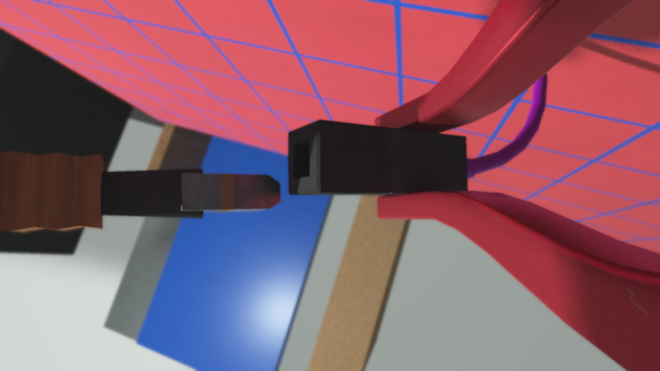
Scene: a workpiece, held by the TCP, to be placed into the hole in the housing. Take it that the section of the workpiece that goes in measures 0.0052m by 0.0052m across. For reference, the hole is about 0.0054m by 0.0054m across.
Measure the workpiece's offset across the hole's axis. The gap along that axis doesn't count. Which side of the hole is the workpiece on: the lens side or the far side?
the far side

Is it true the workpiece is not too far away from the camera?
No

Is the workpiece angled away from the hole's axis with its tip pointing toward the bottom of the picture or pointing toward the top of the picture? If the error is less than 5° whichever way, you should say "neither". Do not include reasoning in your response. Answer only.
neither

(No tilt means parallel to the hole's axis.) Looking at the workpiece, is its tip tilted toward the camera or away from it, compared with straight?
toward

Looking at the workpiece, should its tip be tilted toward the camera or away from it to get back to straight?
away
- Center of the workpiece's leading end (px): (277, 193)
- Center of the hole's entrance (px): (301, 159)
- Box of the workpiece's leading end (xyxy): [273, 183, 280, 203]
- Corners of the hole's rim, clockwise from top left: (293, 144), (309, 139), (309, 176), (293, 178)
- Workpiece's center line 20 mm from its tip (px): (137, 193)
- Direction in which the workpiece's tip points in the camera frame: [0.89, 0.01, 0.46]
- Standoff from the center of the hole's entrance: 1.5 mm
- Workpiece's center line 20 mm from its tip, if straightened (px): (137, 192)
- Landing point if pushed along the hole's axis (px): (285, 193)
